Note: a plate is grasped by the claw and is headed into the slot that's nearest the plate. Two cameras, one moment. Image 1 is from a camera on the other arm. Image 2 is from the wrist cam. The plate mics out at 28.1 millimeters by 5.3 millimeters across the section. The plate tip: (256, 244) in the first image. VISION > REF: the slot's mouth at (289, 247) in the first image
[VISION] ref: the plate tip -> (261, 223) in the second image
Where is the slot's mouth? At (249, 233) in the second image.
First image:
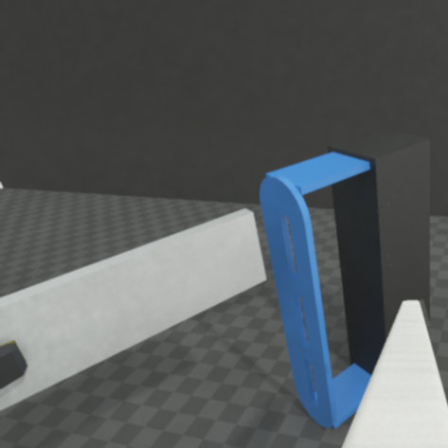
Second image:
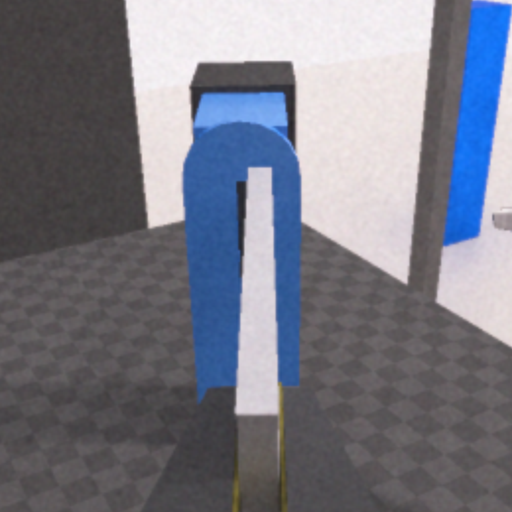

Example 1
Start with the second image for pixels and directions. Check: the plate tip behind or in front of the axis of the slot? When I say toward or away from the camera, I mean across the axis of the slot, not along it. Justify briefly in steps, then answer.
The second image: tip at (261, 223), slot at (249, 233)
The first image: tip at (256, 244), slot at (289, 247)
Let g be the gap along the axis, d the offset away from the second image's camera, and s the offset to the right in the second image
s ≈ 2.9 mm
In the second image it looks -2.4 mm out along the axis: 0.4 g + 0.92 d - 0.02 s = -2.4
In the first image it looks 10.2 mm out along the axis: 0.9 g + 0.25 d - 0.37 s = 10.2
Solving: g = 15.1 mm, d = -9.1 mm
Answer: In front

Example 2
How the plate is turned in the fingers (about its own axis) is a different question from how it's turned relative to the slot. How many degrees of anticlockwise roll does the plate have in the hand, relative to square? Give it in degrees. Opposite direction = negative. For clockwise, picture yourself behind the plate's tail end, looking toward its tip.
1

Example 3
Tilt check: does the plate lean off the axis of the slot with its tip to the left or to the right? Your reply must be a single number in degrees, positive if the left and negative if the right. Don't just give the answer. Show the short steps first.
Tip at (261, 223)
50 mm back along its center line: (260, 330)
If it were straight, that would be at (261, 330)
The difference has a component of 0.5 px to the left
At about 5.47 px/mm, that's 0.5 / 5.47 = 0.1 mm
Its tail end leans asin(0.1 / 50) = 0° that way
Answer: 0
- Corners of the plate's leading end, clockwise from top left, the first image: (245, 208), (253, 212), (266, 279), (259, 274)
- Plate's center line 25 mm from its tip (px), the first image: (190, 273)
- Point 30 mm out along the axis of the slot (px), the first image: (220, 279)
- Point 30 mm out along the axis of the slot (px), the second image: (247, 285)
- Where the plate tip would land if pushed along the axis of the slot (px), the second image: (261, 200)
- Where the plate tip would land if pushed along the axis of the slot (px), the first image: (290, 230)

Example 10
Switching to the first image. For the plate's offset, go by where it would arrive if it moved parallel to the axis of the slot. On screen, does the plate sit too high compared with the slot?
Yes
